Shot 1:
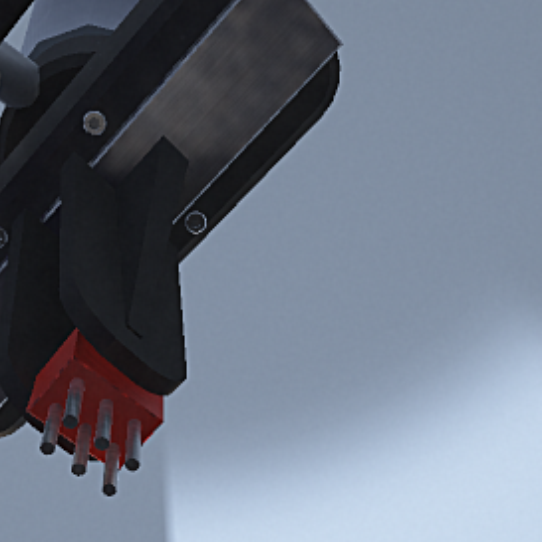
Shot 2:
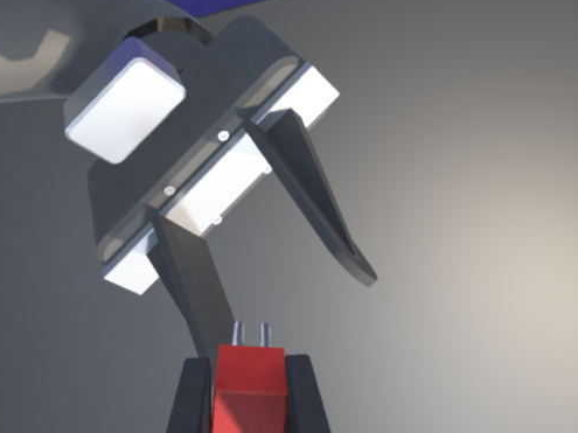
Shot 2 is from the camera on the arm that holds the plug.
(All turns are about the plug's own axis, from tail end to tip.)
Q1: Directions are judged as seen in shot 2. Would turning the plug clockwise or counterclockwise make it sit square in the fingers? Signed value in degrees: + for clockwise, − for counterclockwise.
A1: -4

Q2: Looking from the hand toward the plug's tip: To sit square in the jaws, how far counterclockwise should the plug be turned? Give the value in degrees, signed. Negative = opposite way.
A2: +4

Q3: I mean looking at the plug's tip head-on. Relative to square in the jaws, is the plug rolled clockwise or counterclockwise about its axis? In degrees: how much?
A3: Counterclockwise, 4 deg

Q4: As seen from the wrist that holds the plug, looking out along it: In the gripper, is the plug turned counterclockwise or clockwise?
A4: Clockwise
